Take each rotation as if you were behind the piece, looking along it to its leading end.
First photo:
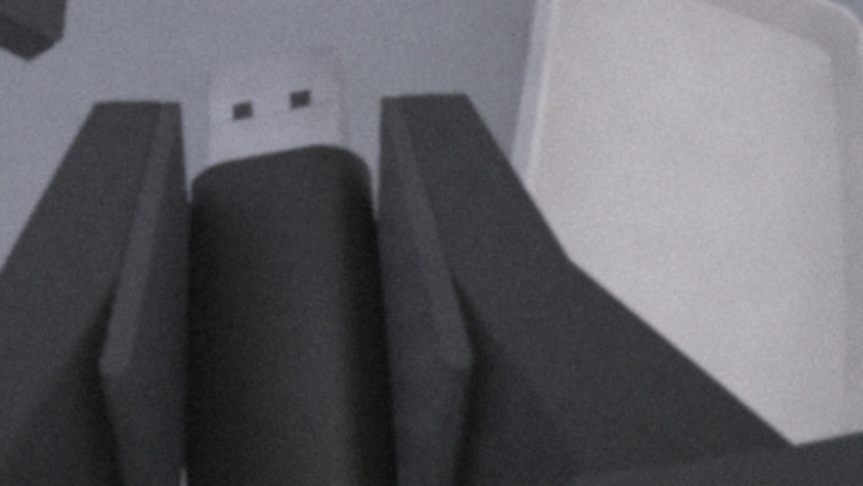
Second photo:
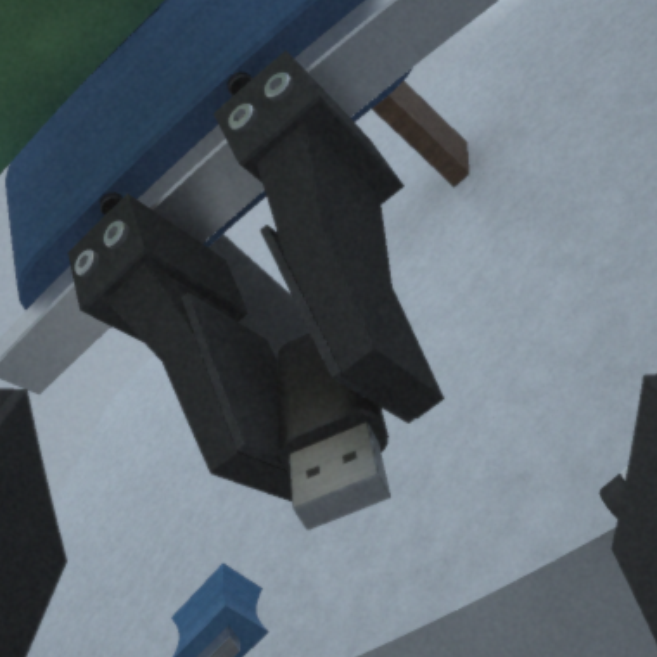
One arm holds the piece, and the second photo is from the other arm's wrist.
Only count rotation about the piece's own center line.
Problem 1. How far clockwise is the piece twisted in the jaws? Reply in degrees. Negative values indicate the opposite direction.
-16
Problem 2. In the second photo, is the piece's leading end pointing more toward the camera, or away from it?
Toward
